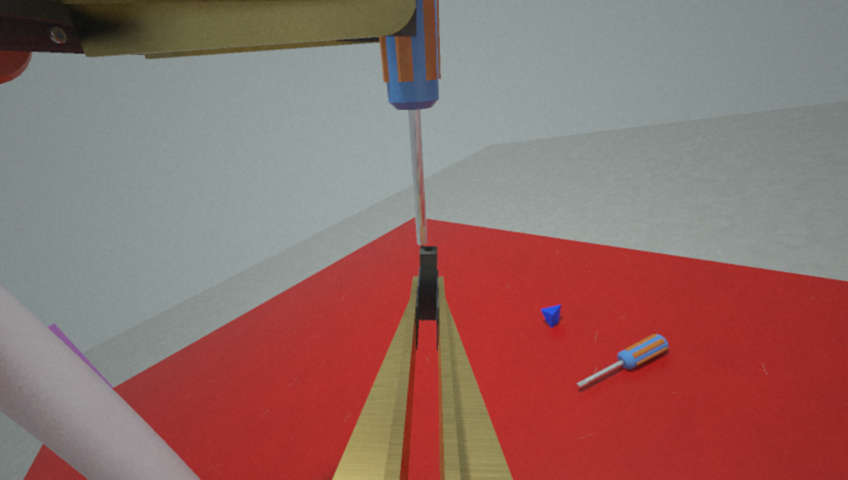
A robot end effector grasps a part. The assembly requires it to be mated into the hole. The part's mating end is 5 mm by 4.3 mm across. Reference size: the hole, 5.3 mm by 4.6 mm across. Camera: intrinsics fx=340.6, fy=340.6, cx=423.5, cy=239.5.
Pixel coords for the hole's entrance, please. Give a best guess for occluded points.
(428, 249)

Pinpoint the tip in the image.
(422, 243)

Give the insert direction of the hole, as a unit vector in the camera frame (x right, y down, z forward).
[0.00, 0.89, 0.45]

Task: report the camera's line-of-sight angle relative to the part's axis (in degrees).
63

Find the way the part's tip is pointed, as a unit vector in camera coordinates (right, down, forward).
[0.05, 0.89, 0.45]

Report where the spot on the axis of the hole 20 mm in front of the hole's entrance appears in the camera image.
(428, 210)

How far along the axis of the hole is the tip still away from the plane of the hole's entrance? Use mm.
1.7 mm

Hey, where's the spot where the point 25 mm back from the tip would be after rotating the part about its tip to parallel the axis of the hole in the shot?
(422, 194)

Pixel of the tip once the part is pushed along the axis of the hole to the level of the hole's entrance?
(422, 246)

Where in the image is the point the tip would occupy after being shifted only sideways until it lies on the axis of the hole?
(428, 246)

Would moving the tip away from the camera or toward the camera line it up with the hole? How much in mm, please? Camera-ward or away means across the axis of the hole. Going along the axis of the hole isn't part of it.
2.6 mm toward

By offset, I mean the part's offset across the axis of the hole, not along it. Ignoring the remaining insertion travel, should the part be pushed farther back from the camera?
No.

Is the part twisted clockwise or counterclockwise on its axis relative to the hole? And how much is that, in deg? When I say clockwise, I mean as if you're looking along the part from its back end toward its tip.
Can't tell exactly from this view: probably between 25° clockwise and 20° counterclockwise. A closer look or another angle would help.

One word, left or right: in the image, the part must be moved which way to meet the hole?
right

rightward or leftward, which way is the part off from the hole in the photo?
leftward

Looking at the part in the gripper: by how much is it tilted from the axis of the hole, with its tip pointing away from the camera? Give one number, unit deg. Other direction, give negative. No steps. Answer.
0

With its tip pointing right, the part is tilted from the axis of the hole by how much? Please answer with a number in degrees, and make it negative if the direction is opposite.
3

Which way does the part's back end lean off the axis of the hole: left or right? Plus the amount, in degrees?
3° left
